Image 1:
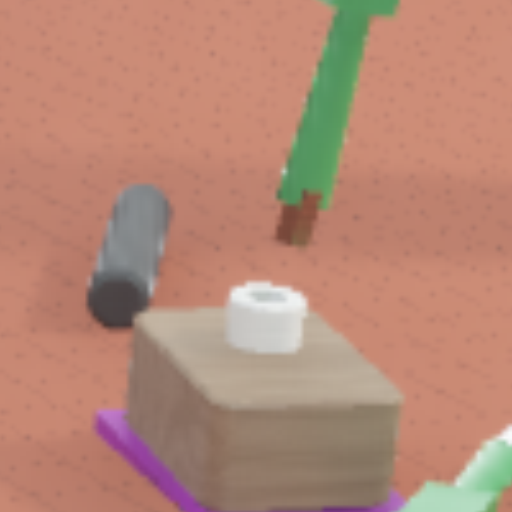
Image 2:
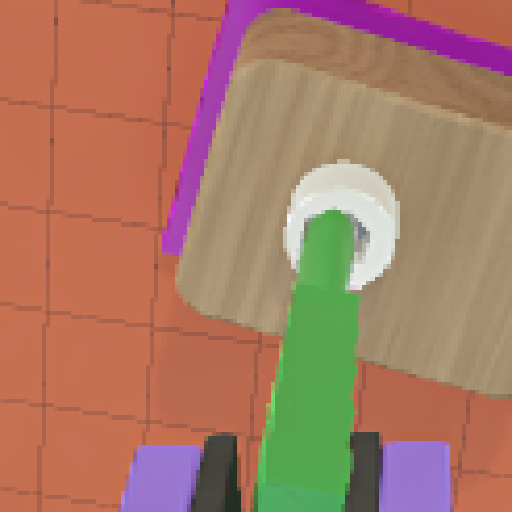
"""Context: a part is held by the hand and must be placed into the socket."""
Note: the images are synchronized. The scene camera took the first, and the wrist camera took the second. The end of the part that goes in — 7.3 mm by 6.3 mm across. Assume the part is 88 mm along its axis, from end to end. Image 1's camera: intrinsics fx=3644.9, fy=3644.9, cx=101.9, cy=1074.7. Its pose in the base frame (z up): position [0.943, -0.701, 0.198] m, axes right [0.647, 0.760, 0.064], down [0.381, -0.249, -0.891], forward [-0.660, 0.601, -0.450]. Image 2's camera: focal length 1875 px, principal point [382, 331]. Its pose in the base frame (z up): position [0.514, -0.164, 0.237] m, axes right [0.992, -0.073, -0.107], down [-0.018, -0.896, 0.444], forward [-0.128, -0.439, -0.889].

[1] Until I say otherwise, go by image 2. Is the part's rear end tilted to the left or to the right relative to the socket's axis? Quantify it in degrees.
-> 0 deg
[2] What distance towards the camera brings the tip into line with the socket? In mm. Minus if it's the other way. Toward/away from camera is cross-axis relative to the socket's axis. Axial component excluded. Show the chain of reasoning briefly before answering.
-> Image 2: tip at [328, 237], socket at [340, 240]
Image 1: tip at [291, 241], socket at [267, 296]
Let g be the gap along the axis, d the offset away from image 2's camera, and s the offset to the right in image 2
s ≈ -1.4 mm
In image 2 it looks -0.2 mm out along the axis: 0.43 g + 0.9 d + 0.01 s = -0.2
In image 1 it looks 9.9 mm out along the axis: 0.95 g - 0.17 d - 0.27 s = 9.9
Solving: g = 9.2 mm, d = -4.6 mm
Answer: -4.6
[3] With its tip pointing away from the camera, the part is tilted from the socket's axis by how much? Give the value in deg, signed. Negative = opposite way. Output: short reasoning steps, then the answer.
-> Tip at [328, 237]
50 mm back along its center line: [310, 384]
If it were straight, that would be at [294, 468]
The difference has a component of 81.2 px nearer to the camera
At about 9.5 px/mm, that's 81.2 / 9.5 = 8.5 mm
Its rear end leans asin(8.5 / 50) = 10° that way, so its tip points further from the camera
Answer: 10
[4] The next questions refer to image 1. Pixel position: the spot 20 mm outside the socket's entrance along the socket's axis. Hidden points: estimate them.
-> [280, 186]
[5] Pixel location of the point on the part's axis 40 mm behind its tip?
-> [352, 18]
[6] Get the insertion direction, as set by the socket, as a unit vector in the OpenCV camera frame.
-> [-0.09, 0.86, 0.51]
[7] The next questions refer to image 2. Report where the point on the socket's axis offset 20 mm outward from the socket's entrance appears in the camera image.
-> [329, 317]
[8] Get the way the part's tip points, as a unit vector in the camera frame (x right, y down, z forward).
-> [0.01, -0.31, 0.95]
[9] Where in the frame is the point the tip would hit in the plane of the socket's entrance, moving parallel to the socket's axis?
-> [333, 205]
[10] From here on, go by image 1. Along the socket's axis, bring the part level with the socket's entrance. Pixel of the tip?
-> [285, 292]
